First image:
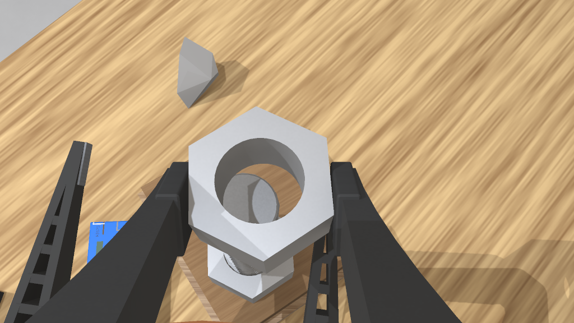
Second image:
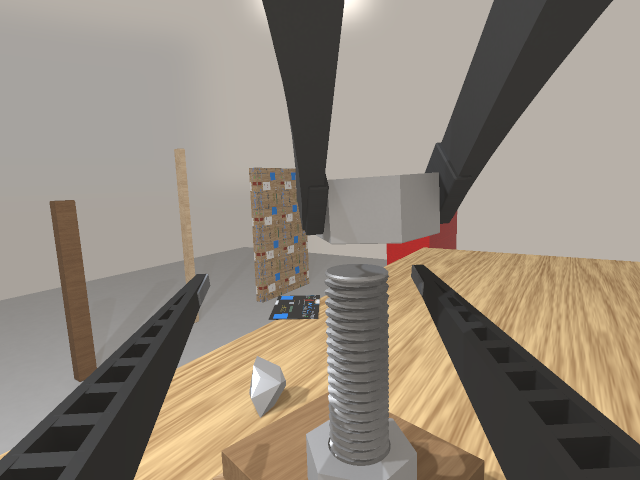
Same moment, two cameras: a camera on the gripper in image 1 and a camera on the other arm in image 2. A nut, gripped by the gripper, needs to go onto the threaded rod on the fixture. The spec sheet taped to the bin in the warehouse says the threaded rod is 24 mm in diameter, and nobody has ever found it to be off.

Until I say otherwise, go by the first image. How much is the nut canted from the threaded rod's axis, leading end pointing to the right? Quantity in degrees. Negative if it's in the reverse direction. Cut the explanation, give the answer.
2.1
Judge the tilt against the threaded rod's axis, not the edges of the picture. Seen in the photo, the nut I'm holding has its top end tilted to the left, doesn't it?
Yes
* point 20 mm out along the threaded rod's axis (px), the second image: [355, 215]
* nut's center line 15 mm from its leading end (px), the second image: [373, 192]
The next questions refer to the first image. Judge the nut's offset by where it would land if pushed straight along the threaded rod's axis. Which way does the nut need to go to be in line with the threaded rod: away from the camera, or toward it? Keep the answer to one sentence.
It needs to go away from the camera.
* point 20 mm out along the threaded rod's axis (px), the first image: [240, 186]
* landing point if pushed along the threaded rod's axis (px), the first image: [263, 212]
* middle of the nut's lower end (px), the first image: [263, 201]
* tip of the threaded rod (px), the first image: [243, 205]
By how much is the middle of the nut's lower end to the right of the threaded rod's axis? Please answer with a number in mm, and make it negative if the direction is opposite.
6.2
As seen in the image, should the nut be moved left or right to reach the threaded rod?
Left
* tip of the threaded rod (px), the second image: [356, 270]
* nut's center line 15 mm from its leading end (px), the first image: [260, 185]
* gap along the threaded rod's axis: 13.1 mm
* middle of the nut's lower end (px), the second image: [375, 234]
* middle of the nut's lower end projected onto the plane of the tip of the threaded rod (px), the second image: [375, 270]
